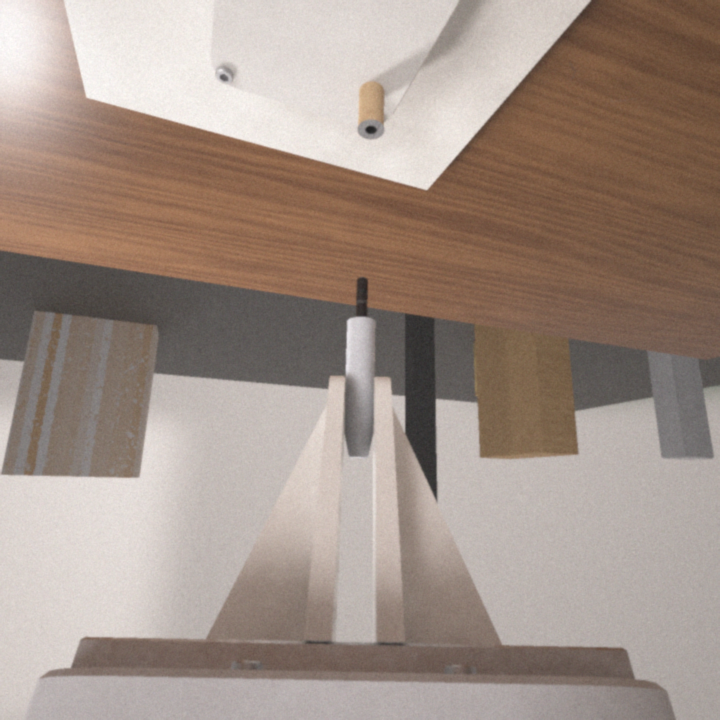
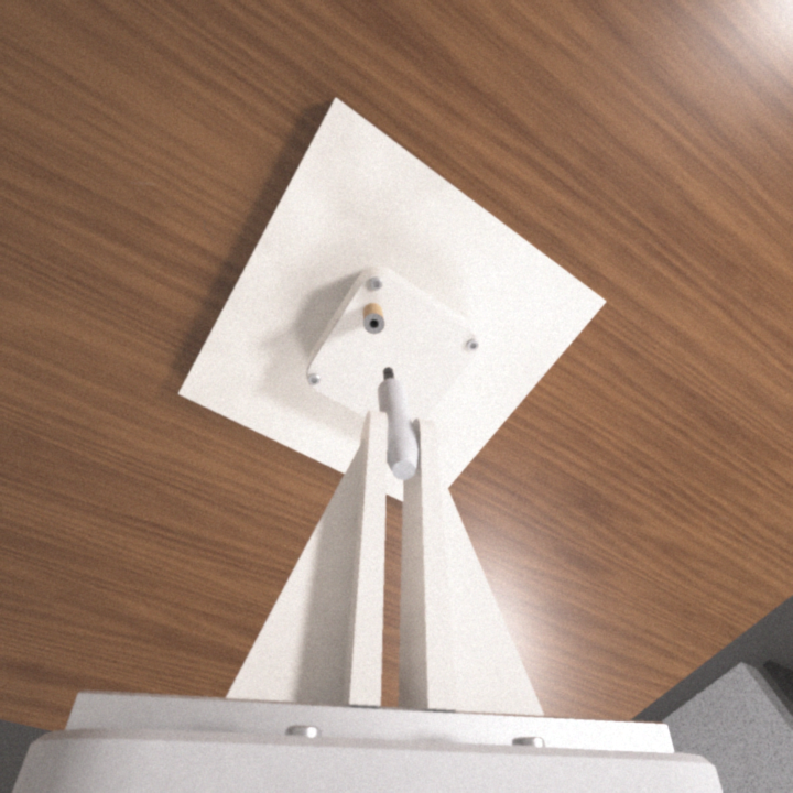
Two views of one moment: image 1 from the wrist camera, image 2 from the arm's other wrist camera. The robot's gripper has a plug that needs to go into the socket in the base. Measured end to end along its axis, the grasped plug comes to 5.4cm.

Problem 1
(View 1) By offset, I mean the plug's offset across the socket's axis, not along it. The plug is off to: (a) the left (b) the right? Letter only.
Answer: a

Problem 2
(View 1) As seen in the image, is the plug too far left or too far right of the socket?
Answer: Too far left

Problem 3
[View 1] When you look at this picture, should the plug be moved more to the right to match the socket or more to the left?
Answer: right

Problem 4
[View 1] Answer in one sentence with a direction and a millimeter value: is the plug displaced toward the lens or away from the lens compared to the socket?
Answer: It is displaced 2.7 mm away from the lens.
